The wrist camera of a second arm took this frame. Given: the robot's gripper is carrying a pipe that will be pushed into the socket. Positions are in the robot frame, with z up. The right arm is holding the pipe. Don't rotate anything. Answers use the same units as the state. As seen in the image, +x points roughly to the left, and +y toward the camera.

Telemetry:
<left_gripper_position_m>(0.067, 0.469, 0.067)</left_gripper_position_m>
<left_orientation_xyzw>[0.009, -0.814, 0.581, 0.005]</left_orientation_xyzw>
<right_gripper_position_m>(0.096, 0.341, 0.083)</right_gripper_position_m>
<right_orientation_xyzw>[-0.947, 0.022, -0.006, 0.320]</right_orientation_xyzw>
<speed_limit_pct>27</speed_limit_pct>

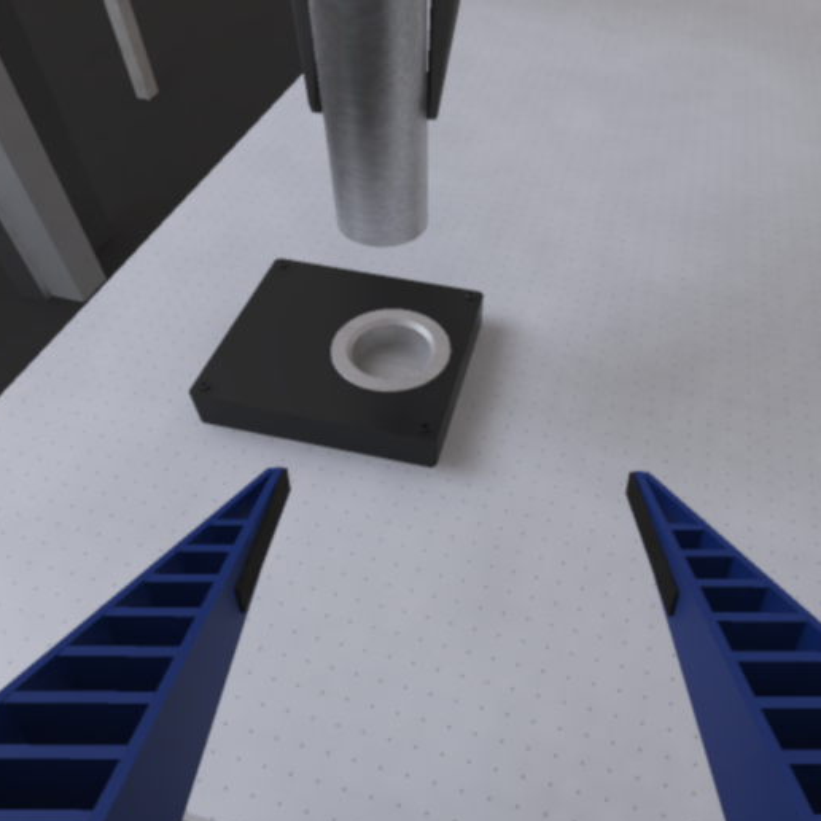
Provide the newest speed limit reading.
27%
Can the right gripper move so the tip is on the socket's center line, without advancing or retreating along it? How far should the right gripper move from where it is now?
(0.000, 0.006, 0.000)
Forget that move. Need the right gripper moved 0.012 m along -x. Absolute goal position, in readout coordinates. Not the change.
(0.084, 0.341, 0.083)
